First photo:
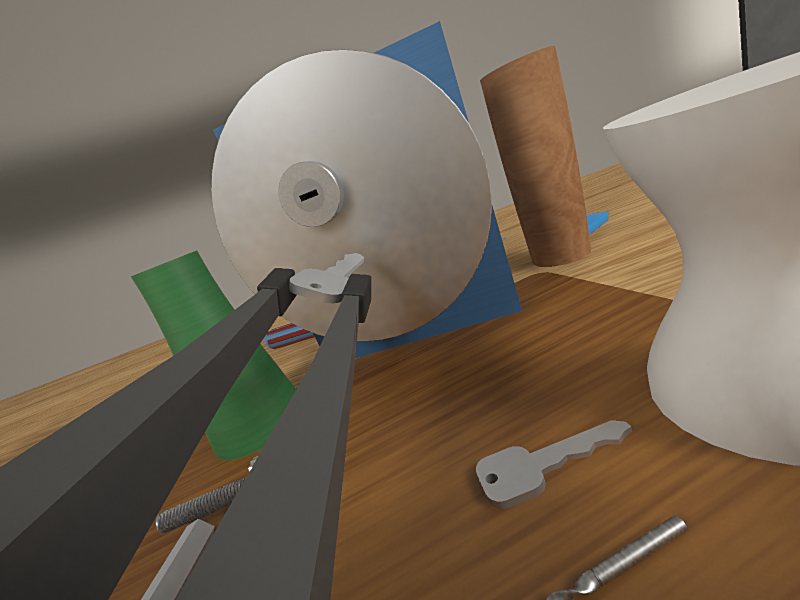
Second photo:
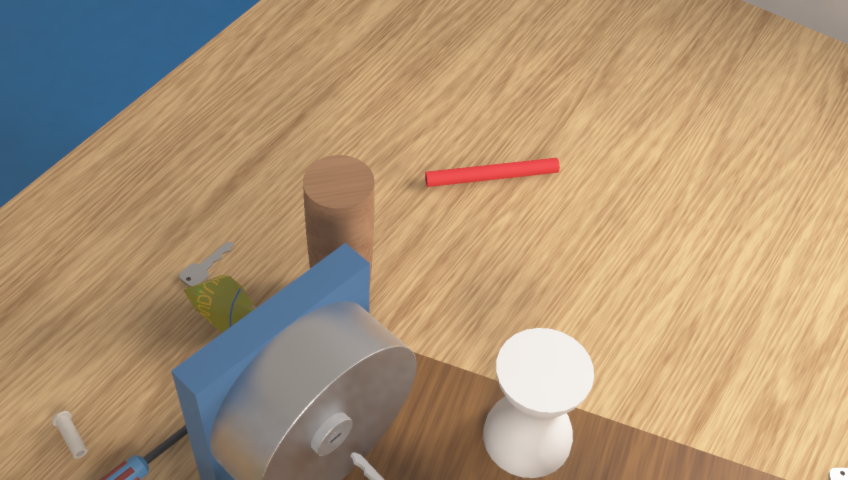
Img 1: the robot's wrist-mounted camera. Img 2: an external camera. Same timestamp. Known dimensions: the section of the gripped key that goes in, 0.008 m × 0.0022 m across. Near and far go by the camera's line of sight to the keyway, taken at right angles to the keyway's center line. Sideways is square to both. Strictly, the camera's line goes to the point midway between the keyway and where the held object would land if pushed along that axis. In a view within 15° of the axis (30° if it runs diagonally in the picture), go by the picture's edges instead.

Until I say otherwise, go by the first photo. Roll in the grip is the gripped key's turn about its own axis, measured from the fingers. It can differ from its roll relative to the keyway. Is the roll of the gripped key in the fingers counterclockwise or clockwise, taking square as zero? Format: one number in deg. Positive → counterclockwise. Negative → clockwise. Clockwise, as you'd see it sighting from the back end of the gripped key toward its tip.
-9
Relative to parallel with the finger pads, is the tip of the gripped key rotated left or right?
right
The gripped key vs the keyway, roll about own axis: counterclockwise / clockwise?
clockwise
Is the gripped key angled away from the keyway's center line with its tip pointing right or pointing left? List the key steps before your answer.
Tip at (357, 255)
50 mm back along its center line: (312, 293)
If it were straight, that would be at (323, 295)
The difference has a component of 11.7 px left
At about 3.02 px/mm, that's 11.7 / 3.02 = 3.9 mm
Its back end leans asin(3.9 / 50) = 4° that way, so its tip points right
Answer: right
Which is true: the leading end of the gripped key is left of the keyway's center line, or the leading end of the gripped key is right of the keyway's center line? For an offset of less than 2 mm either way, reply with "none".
right
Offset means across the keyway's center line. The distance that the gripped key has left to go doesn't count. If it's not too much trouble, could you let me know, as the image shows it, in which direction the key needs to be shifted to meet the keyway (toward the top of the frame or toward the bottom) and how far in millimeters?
Toward the top of the frame, 25.5 mm
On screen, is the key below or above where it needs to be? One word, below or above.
below
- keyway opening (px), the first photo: (308, 195)
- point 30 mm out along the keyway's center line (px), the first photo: (280, 204)
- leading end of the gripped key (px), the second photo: (352, 454)
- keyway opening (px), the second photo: (335, 437)
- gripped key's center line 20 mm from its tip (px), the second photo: (373, 476)
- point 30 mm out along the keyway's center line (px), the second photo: (371, 471)
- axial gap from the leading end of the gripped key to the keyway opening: 2.8 mm
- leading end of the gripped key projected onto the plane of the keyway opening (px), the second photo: (349, 451)
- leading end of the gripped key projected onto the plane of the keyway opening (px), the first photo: (358, 254)
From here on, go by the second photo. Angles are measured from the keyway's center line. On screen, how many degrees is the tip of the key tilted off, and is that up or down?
3°, up
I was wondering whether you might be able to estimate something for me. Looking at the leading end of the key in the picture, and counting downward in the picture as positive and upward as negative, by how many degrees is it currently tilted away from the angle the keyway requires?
-3°
